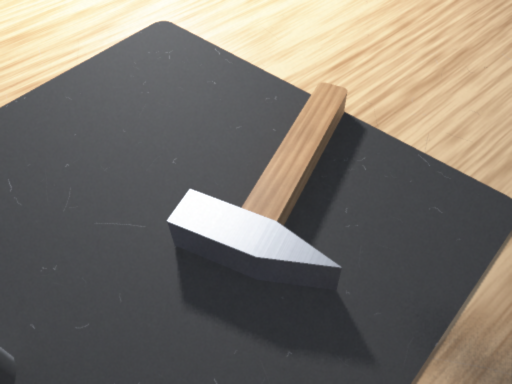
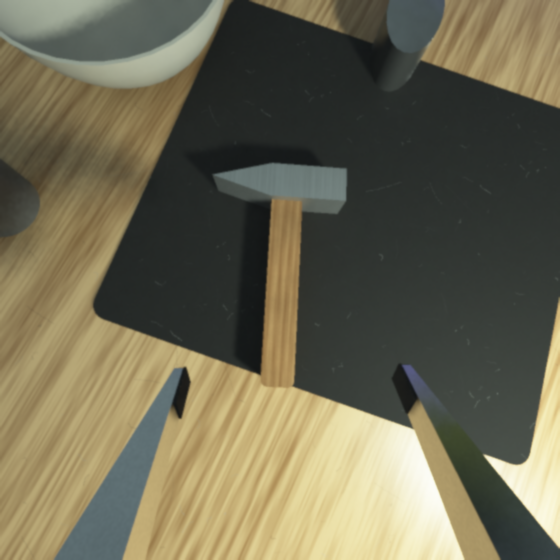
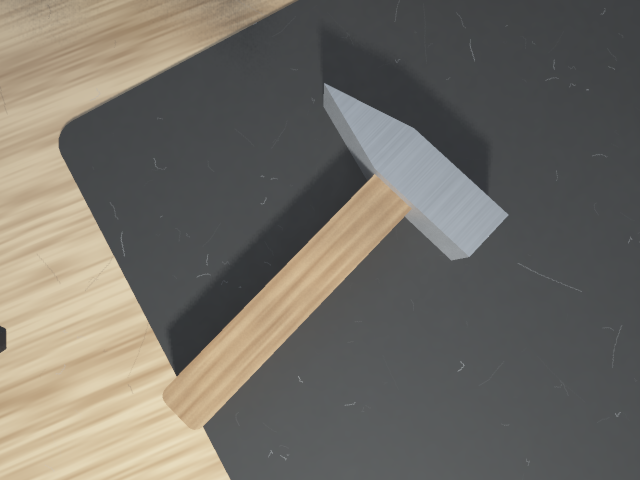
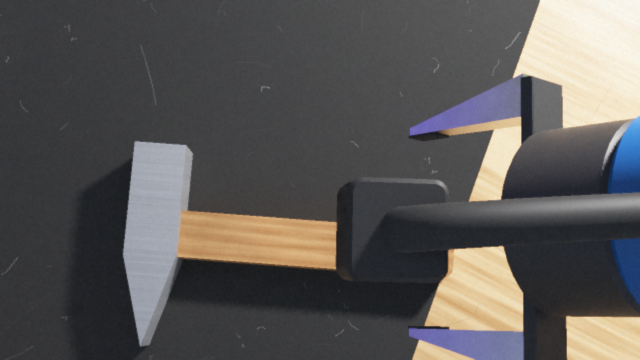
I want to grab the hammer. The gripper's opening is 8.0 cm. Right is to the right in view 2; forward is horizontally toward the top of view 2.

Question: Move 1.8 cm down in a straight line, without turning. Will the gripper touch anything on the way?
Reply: No
